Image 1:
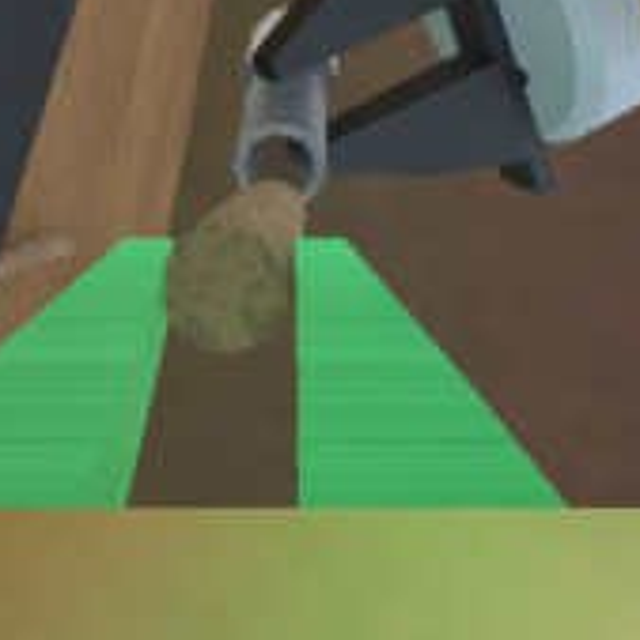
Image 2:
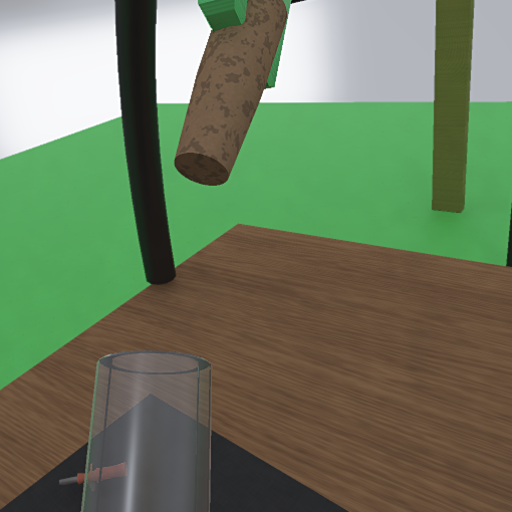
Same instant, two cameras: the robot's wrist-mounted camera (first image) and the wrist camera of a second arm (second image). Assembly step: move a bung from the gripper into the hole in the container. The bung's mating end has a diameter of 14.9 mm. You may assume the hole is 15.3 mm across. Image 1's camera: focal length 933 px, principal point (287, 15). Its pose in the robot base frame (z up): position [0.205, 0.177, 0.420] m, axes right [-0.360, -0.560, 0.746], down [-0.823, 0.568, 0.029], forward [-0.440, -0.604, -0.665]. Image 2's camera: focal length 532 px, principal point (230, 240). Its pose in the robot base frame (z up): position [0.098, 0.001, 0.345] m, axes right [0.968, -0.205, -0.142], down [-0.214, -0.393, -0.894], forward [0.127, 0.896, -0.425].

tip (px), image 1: (271, 213)
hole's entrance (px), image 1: (279, 168)
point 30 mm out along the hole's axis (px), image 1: (272, 233)
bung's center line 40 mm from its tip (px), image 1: (230, 277)
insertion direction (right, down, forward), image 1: [0.04, -0.23, 0.97]
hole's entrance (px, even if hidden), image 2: (155, 363)
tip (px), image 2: (201, 169)
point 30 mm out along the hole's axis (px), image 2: (164, 211)
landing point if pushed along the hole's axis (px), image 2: (195, 360)
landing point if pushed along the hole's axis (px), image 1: (280, 133)

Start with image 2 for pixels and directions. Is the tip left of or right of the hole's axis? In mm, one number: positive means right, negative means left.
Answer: +6.9

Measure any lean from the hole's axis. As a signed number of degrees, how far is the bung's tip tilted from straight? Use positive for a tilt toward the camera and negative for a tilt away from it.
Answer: -2°

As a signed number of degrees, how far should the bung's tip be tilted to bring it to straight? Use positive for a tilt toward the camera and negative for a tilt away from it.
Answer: +2°

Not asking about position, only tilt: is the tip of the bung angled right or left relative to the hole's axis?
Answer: left

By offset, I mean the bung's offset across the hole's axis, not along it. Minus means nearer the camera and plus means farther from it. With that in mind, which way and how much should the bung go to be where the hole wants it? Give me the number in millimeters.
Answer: +3.6 mm

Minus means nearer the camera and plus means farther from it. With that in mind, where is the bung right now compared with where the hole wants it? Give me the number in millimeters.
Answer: -3.6 mm

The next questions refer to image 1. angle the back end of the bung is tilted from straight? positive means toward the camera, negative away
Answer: +13°

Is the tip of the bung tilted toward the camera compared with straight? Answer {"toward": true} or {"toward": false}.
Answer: {"toward": false}

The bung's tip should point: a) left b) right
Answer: a

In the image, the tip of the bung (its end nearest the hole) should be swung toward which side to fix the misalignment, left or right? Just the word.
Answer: left

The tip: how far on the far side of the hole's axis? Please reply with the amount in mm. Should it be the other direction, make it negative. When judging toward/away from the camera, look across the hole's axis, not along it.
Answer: -7.7
